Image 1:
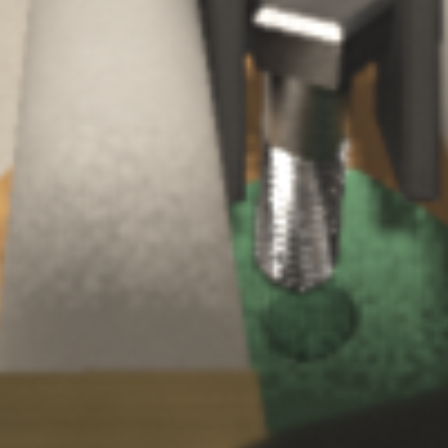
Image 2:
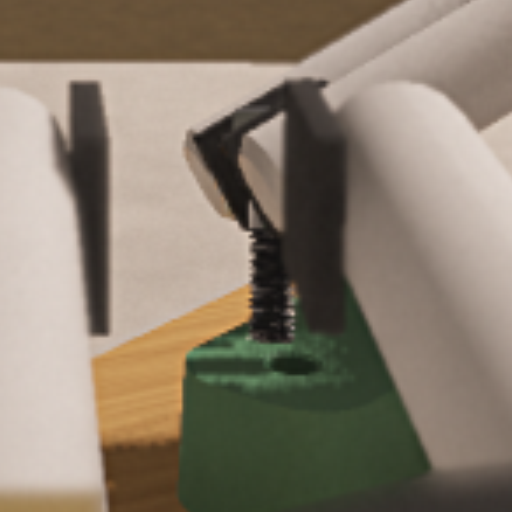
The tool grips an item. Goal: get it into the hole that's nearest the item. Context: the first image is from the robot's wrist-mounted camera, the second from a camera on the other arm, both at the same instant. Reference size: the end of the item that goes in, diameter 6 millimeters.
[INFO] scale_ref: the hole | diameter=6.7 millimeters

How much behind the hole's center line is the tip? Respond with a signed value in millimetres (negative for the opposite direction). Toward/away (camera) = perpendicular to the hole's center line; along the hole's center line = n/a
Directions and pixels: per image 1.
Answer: 2.8
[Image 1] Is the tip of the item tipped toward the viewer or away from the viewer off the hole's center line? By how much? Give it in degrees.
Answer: away, 5°
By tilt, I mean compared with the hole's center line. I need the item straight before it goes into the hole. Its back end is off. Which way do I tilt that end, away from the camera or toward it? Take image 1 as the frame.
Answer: Away from the camera.
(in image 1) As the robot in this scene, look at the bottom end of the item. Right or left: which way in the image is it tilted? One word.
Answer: left
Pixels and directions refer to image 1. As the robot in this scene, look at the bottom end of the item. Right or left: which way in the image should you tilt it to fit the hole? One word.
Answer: right
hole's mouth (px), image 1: (309, 316)
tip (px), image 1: (297, 256)
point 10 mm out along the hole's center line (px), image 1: (277, 226)
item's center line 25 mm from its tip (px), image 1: (313, 12)
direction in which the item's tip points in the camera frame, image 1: [0.01, 0.78, 0.62]
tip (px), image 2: (271, 340)
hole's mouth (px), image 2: (292, 363)
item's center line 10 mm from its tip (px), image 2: (271, 258)
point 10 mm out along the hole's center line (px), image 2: (297, 285)
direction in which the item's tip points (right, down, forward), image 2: [-0.02, 0.99, -0.10]
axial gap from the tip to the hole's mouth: 3.0 mm
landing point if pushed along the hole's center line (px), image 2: (270, 363)
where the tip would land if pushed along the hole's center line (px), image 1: (306, 283)
